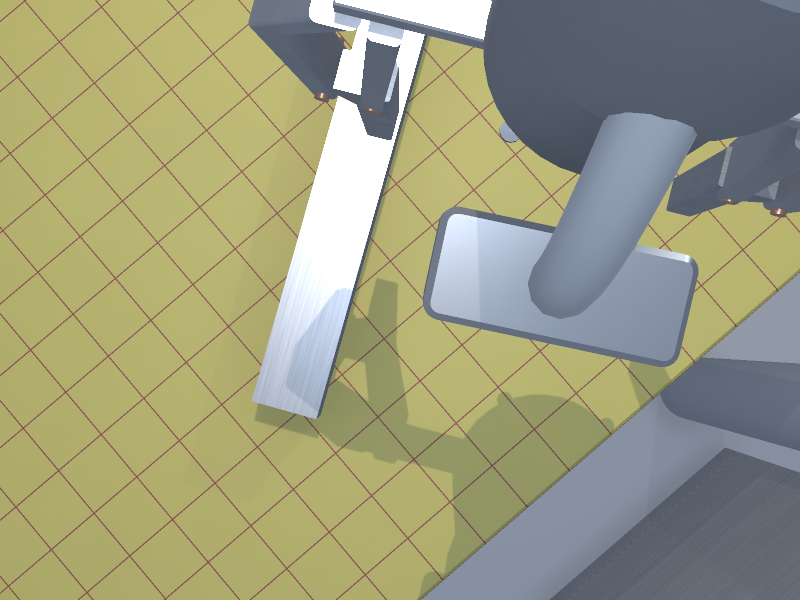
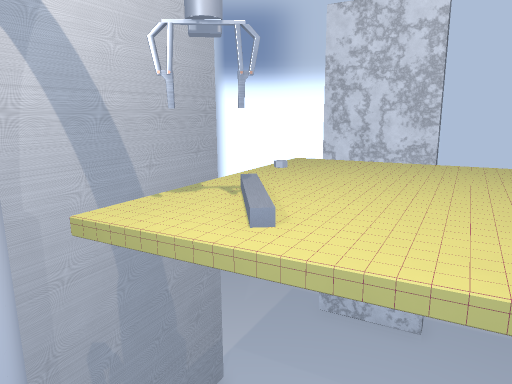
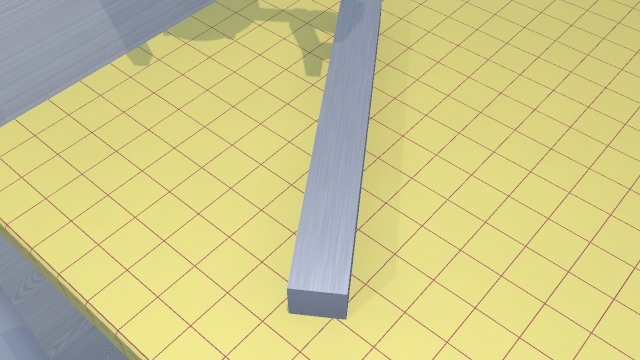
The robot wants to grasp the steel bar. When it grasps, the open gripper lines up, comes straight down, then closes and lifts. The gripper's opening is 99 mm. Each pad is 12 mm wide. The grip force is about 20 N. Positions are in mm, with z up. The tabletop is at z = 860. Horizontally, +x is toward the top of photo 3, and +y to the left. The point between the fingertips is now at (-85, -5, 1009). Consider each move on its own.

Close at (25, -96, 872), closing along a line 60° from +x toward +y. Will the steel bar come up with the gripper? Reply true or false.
false

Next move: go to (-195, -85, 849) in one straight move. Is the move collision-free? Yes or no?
No

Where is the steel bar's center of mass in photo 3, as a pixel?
(343, 126)

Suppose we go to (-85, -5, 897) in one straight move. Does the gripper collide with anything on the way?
No
